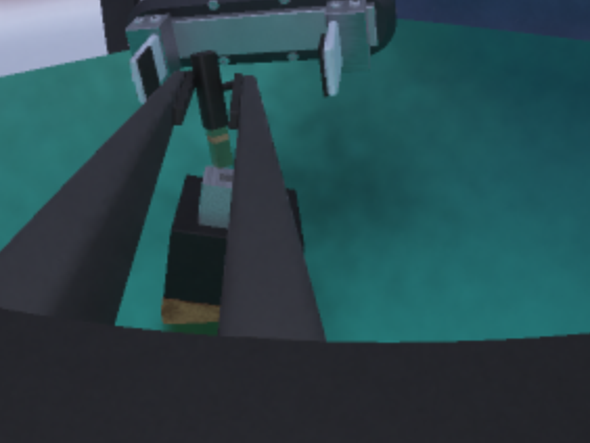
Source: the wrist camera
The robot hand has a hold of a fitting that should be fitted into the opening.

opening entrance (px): (228,177)
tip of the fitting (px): (222,164)
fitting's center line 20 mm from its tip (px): (210,95)
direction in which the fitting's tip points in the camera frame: [0.16, 0.97, 0.20]
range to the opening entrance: 17.6 cm
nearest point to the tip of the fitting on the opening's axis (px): (230,162)
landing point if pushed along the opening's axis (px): (220,179)
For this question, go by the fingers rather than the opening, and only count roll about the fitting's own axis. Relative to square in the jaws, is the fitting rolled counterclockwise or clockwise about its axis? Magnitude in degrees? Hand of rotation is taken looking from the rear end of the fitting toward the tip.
Hard to tell from this view: probably between 22.0° counterclockwise and 78.0° counterclockwise. A closer look or another angle would help.
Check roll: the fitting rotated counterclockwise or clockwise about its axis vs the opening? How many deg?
Unclear from this view: somewhere between 22.0° clockwise and 35.0° counterclockwise. I'd look again from closer, or from another side.
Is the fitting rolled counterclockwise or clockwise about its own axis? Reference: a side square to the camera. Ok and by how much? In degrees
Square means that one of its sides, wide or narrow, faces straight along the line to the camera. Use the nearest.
Hard to tell from this view: probably between 22.0° clockwise and 34.0° counterclockwise. A closer look or another angle would help.
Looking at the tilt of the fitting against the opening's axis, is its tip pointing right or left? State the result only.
right
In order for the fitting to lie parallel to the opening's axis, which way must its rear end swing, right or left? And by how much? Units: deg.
17.1° right
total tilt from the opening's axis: 17.1°
